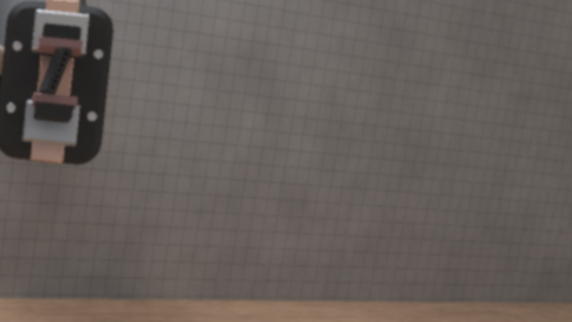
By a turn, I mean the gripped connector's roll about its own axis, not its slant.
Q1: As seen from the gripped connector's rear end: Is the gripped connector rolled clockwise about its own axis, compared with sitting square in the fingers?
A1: No

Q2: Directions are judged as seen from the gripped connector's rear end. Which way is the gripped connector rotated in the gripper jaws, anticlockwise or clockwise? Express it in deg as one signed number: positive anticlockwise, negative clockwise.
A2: +16.1

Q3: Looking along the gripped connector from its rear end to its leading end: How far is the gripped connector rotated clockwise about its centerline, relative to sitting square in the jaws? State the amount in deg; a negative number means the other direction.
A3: -16.1
